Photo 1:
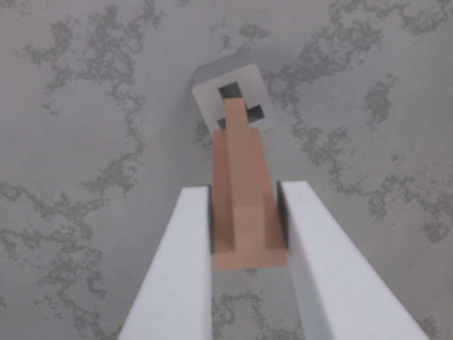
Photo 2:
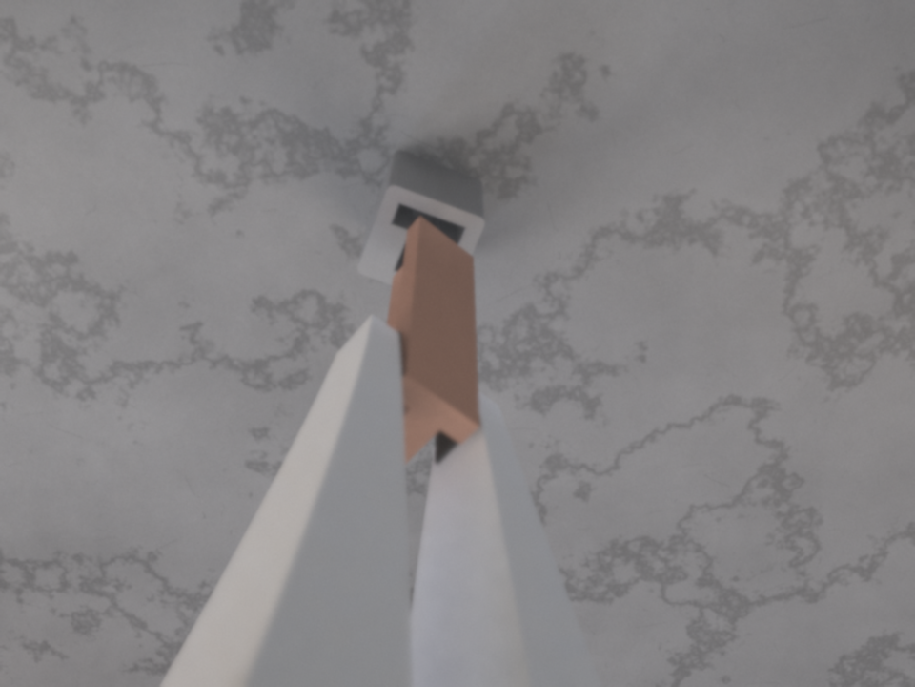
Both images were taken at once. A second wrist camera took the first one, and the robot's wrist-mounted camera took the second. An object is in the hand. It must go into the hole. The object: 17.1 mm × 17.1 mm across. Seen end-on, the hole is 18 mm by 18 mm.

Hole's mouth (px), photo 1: (235, 106)
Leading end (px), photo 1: (234, 120)
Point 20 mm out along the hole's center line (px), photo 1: (237, 124)
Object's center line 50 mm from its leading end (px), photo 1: (242, 184)
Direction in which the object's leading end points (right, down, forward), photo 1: [-0.03, -0.45, 0.89]
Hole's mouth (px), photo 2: (420, 246)
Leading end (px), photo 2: (425, 260)
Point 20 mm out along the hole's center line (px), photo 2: (417, 279)
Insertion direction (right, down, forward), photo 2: [0.00, -0.49, 0.87]
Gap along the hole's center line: 10.9 mm
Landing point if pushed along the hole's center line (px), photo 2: (426, 243)
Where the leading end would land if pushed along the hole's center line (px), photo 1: (233, 110)
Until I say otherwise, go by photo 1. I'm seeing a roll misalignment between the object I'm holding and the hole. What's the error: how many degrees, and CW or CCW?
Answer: 19° CW
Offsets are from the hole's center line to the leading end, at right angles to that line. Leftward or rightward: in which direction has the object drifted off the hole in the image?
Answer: Leftward
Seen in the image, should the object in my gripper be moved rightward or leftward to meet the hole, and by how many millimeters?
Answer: Rightward, 0.8 mm
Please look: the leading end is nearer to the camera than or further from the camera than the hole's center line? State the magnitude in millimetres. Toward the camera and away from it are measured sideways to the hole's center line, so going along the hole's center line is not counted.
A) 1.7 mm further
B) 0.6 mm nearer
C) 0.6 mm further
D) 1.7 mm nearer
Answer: A
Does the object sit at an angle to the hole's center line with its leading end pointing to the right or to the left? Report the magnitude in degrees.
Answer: 0°
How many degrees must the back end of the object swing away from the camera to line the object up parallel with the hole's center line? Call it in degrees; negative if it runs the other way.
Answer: -1
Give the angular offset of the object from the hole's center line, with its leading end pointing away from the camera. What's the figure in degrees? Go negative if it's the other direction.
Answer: -1
